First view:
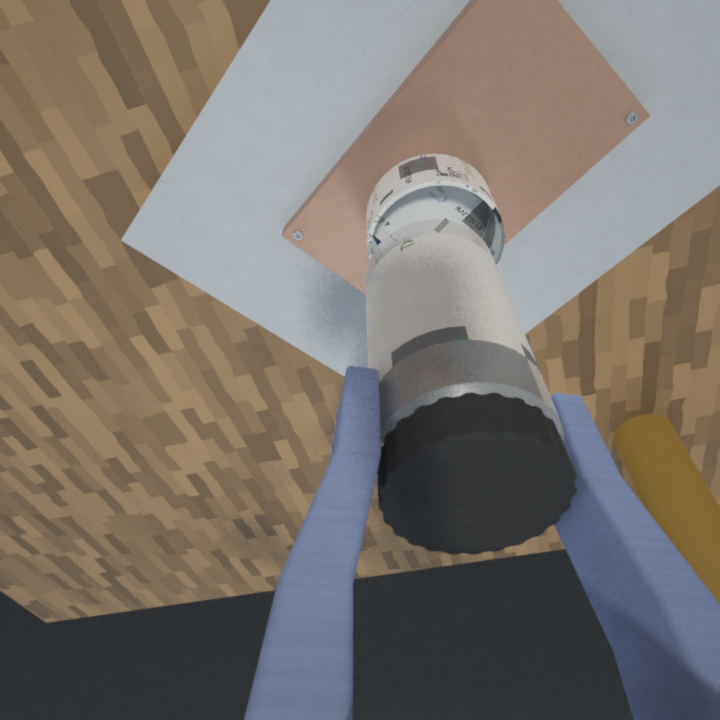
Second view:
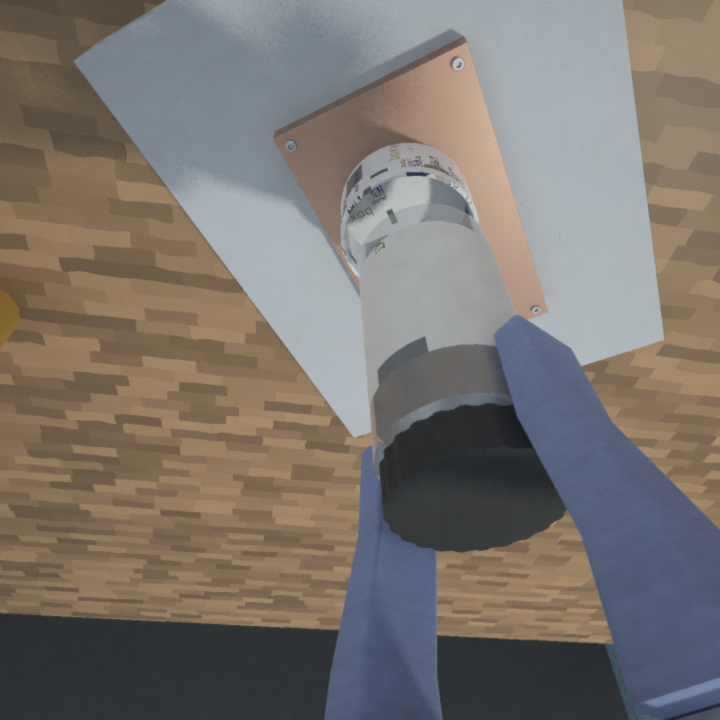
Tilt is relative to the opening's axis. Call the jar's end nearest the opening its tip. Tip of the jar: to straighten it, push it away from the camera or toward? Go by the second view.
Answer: Away
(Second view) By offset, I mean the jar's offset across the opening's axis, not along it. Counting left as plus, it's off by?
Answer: -4 mm
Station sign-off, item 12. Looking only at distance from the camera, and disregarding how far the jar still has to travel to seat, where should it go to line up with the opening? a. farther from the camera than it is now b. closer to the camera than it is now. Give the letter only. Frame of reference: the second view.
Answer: a
